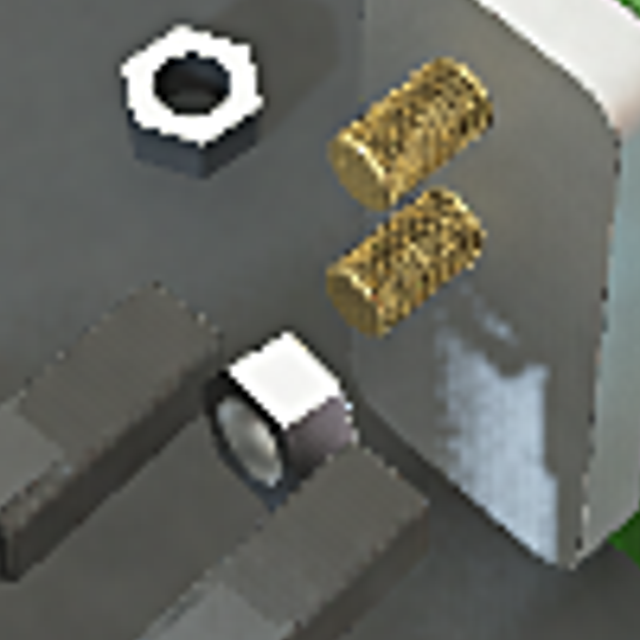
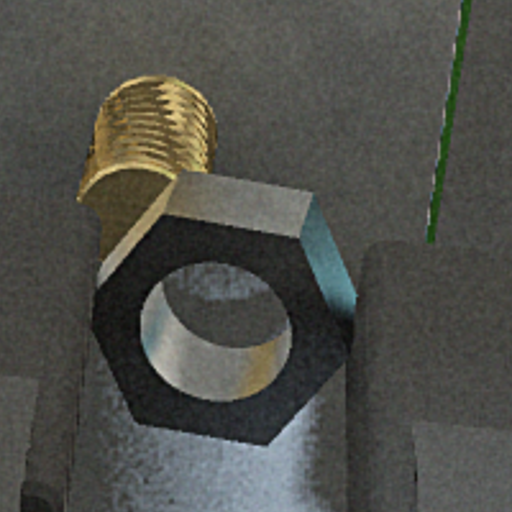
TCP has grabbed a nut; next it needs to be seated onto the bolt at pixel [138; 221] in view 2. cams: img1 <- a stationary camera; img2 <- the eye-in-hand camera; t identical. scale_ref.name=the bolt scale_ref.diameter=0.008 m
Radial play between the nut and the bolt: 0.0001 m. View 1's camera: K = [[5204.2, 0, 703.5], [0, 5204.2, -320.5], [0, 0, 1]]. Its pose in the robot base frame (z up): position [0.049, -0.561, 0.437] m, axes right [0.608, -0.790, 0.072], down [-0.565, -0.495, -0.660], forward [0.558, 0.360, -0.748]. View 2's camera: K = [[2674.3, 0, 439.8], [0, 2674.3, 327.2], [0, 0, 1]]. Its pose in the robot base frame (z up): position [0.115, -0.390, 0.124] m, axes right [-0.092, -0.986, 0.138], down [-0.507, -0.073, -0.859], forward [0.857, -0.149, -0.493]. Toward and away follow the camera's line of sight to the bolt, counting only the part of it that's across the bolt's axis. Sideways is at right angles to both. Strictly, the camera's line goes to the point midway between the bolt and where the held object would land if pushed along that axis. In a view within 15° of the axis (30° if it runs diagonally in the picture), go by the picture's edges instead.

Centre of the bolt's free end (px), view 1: [353, 303]
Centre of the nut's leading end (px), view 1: [310, 403]
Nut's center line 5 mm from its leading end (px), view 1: [266, 431]
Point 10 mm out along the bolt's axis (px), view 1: [272, 368]
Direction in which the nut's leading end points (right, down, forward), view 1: [0.73, -0.41, 0.54]
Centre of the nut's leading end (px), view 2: [233, 282]
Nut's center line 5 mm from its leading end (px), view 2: [220, 318]
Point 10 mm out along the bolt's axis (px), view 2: [120, 301]
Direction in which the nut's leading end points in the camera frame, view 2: [0.08, -0.42, 0.91]
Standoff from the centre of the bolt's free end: 11.5 mm
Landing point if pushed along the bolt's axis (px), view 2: [246, 189]
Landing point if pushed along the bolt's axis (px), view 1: [403, 326]
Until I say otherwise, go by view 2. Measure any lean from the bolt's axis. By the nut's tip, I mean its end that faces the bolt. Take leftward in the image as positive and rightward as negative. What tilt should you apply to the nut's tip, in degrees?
5.3°
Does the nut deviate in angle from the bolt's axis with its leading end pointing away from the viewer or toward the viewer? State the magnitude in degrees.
Away, 4.1 degrees
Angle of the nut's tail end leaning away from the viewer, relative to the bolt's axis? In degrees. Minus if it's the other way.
-4.1
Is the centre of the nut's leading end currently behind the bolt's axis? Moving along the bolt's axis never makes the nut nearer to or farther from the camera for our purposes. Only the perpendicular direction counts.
No
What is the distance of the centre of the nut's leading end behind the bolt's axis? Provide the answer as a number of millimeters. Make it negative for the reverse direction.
-3.4
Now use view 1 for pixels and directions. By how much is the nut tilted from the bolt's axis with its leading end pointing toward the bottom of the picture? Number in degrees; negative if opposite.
6.4
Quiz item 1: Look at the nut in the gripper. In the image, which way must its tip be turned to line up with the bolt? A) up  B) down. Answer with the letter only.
A
